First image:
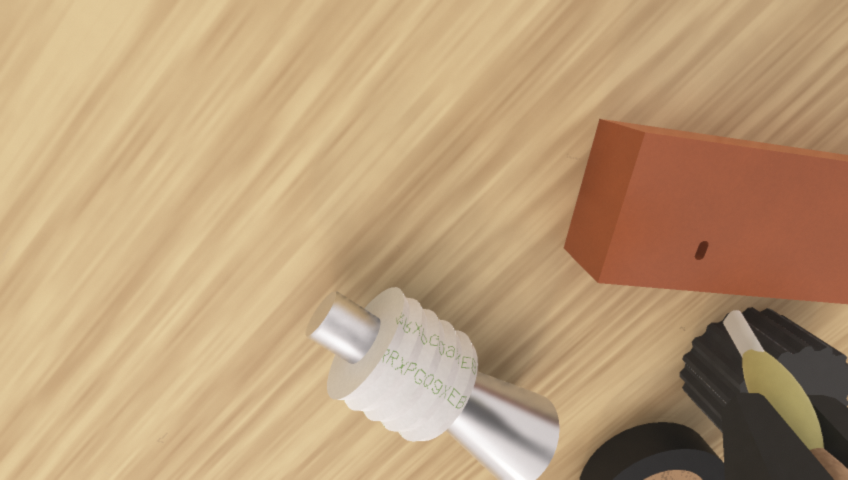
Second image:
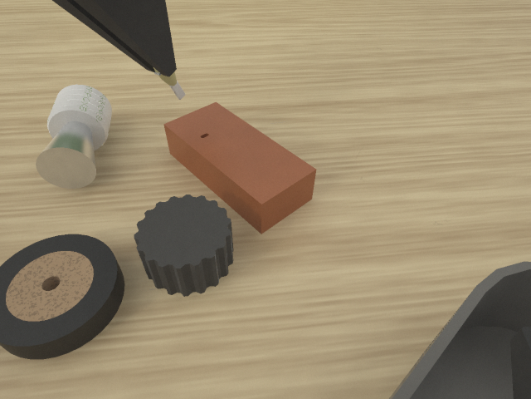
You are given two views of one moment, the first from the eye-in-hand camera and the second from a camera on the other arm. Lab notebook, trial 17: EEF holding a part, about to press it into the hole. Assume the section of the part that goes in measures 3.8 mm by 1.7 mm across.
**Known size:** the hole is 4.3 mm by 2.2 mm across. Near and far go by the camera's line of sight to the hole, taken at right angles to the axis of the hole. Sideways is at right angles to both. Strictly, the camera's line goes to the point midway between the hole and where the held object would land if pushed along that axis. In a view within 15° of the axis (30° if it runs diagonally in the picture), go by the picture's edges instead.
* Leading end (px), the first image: (731, 317)
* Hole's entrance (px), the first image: (701, 250)
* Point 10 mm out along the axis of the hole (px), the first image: (738, 272)
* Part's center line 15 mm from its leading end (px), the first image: (780, 402)
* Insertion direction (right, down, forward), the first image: [-0.11, -0.37, 0.92]
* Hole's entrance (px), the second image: (204, 135)
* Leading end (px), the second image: (182, 96)
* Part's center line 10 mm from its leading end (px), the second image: (169, 77)
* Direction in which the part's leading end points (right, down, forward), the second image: [0.30, 0.53, 0.80]
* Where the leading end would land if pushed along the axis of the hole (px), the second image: (188, 133)
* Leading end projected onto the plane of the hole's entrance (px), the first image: (665, 268)
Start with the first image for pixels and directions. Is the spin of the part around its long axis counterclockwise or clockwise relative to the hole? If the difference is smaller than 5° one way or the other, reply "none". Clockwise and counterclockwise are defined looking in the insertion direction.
Counterclockwise
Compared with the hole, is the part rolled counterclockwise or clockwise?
Counterclockwise
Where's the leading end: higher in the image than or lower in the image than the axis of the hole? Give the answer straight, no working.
Lower
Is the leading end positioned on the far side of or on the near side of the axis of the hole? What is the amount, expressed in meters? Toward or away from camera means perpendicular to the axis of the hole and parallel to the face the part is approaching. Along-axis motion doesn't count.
0.004 m to the near side
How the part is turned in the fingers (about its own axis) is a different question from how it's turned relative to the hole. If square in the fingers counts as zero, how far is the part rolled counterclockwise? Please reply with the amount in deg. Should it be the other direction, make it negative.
0
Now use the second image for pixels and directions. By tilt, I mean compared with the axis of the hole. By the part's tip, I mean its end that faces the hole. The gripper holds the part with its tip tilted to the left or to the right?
The tip is tilted to the right.
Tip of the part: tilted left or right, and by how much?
Right by 21°
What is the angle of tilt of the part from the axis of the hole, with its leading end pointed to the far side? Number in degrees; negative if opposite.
6
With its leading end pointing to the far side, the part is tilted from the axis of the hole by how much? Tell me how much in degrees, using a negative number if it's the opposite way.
6
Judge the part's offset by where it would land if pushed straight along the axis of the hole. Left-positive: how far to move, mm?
-7 mm
